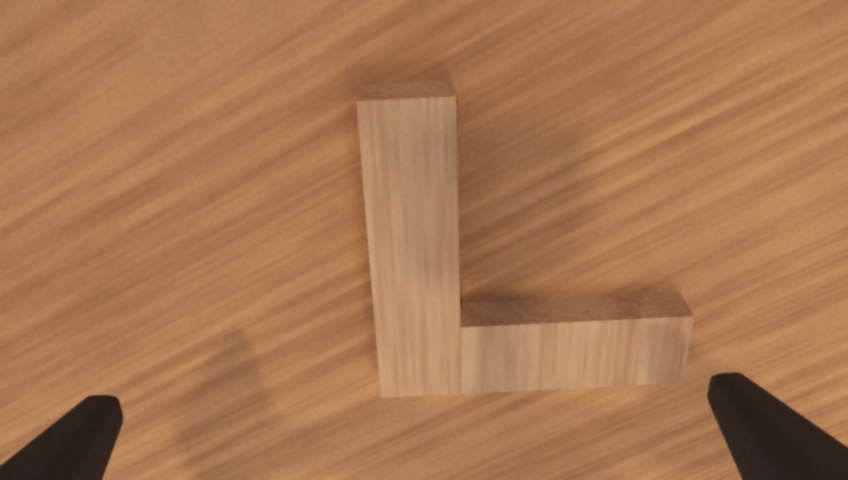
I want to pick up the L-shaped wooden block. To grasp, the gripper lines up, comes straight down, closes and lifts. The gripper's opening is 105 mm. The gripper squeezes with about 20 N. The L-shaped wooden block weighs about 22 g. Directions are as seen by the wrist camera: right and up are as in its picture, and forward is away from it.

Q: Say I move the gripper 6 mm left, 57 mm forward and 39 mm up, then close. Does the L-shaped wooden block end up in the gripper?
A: Yes

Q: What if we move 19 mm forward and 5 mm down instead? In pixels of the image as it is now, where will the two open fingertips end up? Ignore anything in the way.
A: (157, 414) and (675, 395)

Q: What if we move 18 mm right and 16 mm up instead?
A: (225, 320) and (810, 300)

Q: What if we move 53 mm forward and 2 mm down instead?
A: (203, 371) and (632, 356)
